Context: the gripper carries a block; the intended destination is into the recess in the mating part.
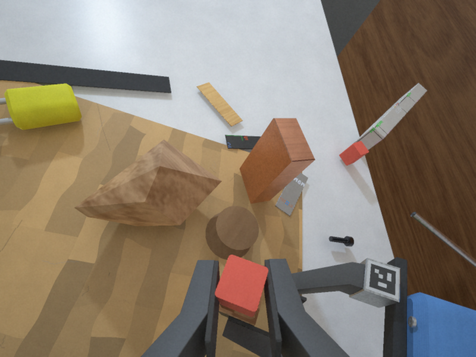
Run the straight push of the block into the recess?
Yes. It's lined up and straight, so slide it straight in.
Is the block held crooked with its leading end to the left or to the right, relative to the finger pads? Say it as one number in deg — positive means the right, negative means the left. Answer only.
0
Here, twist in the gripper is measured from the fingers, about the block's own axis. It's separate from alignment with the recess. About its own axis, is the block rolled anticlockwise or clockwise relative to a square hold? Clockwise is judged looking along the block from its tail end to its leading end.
clockwise
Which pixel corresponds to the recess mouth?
[242, 294]
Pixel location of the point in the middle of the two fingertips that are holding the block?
[241, 274]
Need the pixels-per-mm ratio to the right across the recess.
2.1
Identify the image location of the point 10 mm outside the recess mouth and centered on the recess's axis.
[242, 291]
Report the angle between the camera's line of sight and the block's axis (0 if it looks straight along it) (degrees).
8
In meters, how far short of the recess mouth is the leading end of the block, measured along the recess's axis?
Hard to tell when looking along the axis: about 0.0060 to 0.0200 m. A look from the side would help.
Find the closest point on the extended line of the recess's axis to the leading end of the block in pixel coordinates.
[242, 291]
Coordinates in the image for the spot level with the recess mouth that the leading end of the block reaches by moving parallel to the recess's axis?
[242, 294]
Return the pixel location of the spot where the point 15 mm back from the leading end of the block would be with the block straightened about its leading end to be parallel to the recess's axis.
[242, 285]
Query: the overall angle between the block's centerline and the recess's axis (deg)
0
